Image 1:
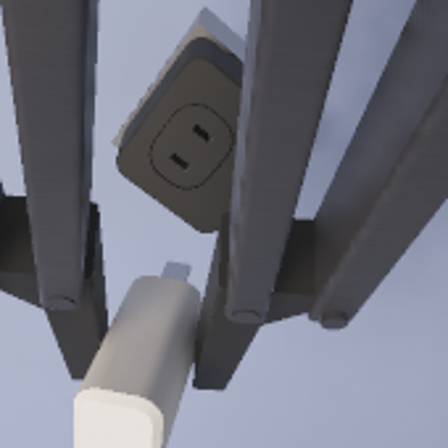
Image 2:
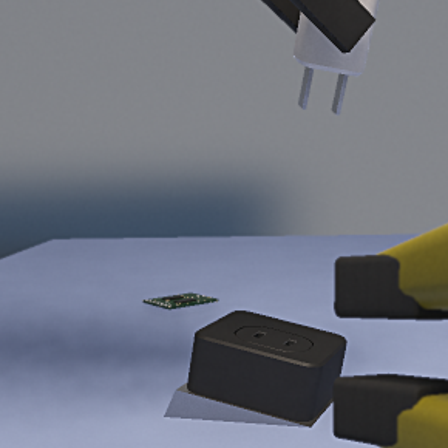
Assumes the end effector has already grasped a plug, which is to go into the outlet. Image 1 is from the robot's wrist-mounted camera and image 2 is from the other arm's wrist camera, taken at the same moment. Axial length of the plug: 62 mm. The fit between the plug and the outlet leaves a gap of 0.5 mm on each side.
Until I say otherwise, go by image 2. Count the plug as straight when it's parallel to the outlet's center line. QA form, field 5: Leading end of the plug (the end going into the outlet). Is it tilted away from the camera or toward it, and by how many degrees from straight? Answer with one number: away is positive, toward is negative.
9°

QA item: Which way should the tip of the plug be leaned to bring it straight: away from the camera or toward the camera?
The tip should be leaned 9° toward the camera.

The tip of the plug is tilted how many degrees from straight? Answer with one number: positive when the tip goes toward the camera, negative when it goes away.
-9°

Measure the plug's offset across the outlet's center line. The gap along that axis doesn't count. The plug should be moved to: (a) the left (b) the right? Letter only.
a

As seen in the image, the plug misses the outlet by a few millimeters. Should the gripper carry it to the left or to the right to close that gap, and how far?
To the left, 1.6 mm

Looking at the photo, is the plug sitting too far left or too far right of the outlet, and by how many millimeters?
Too far right, 1.6 mm
